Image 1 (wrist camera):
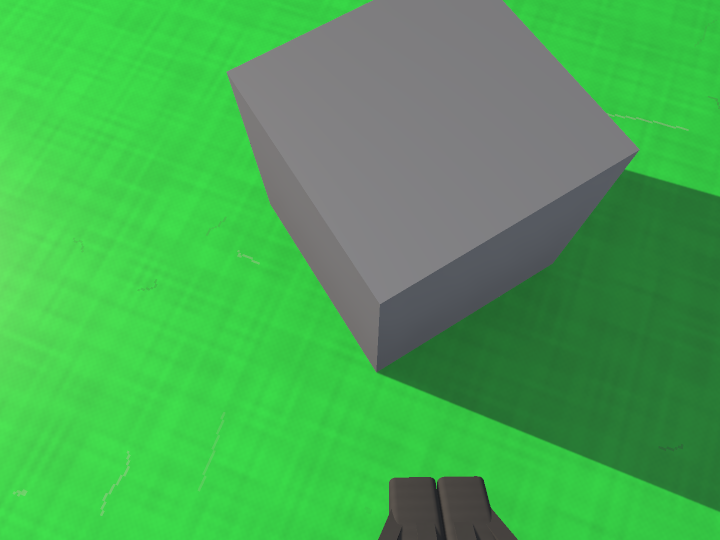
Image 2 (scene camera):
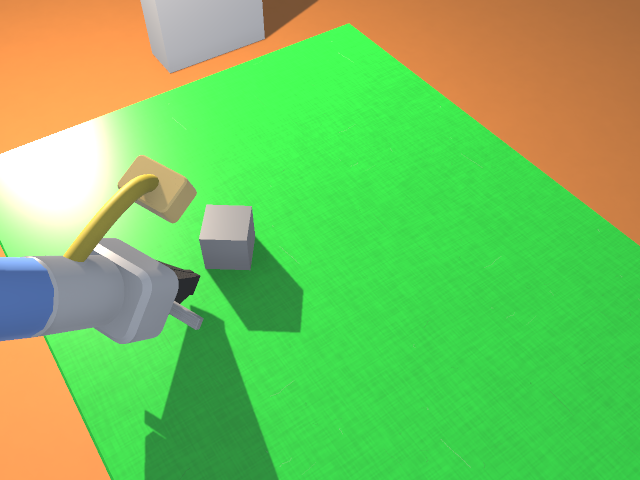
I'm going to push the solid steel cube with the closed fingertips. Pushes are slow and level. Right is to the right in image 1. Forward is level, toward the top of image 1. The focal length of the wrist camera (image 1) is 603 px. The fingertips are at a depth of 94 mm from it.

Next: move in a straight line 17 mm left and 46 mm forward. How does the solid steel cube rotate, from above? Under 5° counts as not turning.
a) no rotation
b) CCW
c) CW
c
